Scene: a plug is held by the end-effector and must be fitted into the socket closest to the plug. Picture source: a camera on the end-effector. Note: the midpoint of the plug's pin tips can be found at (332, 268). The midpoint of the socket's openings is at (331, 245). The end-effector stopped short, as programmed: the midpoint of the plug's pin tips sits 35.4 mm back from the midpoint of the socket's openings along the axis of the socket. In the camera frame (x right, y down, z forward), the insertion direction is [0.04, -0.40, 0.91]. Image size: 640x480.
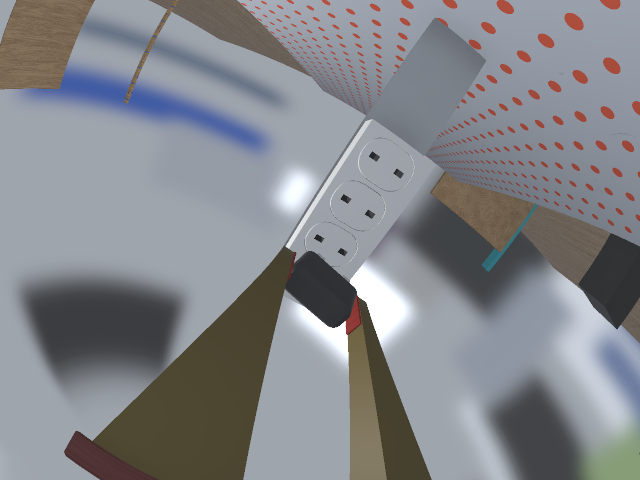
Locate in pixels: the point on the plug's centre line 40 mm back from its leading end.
(316, 295)
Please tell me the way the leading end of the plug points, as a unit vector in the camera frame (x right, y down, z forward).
[0.26, -0.25, 0.93]
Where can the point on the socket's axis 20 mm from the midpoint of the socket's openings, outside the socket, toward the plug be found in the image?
(331, 257)
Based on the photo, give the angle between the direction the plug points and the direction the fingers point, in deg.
15 degrees
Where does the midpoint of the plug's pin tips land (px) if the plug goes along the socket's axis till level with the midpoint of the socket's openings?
(332, 246)
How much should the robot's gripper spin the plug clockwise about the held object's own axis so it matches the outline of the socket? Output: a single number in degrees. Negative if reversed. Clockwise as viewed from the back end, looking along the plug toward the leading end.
-7
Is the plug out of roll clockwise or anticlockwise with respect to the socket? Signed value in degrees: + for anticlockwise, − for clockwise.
-7
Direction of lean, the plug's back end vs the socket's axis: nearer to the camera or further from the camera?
nearer
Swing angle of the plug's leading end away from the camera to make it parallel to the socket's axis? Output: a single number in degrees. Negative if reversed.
-9
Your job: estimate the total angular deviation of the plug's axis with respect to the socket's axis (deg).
15 degrees
